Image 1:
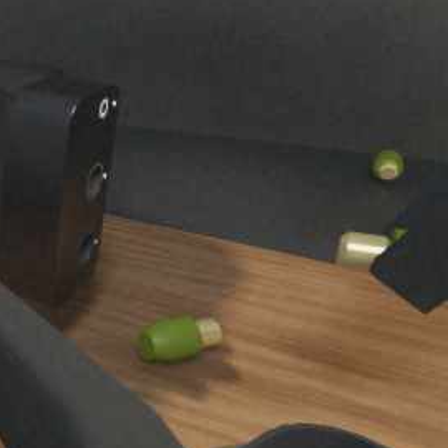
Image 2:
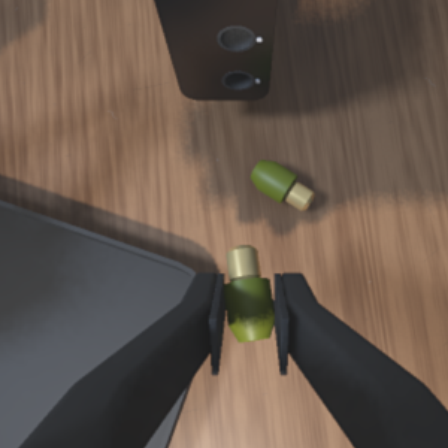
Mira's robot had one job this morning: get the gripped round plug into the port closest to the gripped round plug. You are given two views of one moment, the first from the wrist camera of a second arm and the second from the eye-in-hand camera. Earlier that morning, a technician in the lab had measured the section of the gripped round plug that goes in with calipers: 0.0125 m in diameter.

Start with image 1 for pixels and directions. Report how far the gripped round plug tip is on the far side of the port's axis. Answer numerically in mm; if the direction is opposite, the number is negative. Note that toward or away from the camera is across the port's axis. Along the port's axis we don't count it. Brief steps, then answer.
Image 1: tip at [338, 249], port at [94, 182]
Image 2: tip at [241, 247], port at [236, 39]
Let g be the gap along the axis, d the offset away from image 1's camera, and s the offset downward in image 1
s ≈ 2.4 mm
In image 1 it looks 81.3 mm out along the axis: 0.94 g + 0.35 d = 81.3
In image 2 it looks 2.2 mm across the axis (right is positive): 0.94 d - 0.35 s = 2.2
Solving: g = 85.3 mm, d = 3.2 mm
Answer: 3.2

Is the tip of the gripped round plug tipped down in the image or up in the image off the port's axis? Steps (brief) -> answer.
Tip at [338, 249]
10 mm back along its center line: [374, 254]
If it were straight, that would be at [373, 257]
The difference has a component of 3.4 px up in the image
At about 3.14 px/mm, that's 3.4 / 3.14 = 1.1 mm
Its back end leans asin(1.1 / 10) = 6° that way, so its tip points down in the image
Answer: Down

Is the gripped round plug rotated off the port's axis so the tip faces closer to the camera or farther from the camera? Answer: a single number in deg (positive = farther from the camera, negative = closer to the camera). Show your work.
If it were straight, the gripped round plug would be seen about 87° from end-on
It's seen about 94° from end-on
Its back end leans 94 - 87 = 7° farther from the camera, so its tip points closer to the camera
Answer: -7

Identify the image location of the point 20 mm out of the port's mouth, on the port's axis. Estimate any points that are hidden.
[144, 194]

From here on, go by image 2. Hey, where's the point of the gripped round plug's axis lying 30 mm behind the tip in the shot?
[252, 324]

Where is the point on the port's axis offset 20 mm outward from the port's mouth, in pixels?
[236, 85]

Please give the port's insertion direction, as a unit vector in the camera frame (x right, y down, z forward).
[0.00, -0.99, 0.13]

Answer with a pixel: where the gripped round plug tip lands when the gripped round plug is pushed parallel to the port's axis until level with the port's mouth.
[241, 44]

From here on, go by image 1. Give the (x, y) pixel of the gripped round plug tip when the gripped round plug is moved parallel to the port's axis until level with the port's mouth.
[95, 188]

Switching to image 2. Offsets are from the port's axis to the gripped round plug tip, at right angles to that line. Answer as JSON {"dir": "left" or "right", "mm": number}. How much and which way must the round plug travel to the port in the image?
{"dir": "left", "mm": 2.2}

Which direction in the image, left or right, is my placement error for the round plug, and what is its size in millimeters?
Right, 2.2 mm

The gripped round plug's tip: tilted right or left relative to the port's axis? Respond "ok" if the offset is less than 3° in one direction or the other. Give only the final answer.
Left

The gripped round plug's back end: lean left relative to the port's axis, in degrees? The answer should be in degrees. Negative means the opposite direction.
-8
